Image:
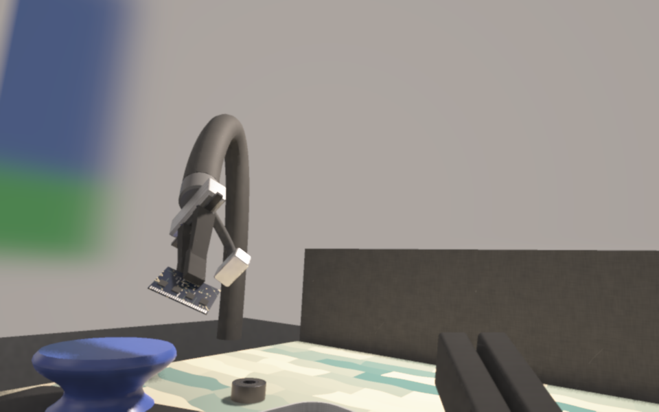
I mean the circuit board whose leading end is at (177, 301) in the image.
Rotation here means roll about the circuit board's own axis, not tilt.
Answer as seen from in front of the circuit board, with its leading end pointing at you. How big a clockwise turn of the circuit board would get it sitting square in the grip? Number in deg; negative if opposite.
16
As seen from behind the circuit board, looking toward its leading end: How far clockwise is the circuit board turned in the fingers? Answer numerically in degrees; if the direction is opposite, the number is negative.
16
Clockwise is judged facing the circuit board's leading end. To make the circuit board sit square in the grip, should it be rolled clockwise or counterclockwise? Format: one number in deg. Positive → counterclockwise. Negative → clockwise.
-16
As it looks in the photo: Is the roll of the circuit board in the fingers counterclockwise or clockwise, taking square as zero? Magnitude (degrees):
16° counterclockwise
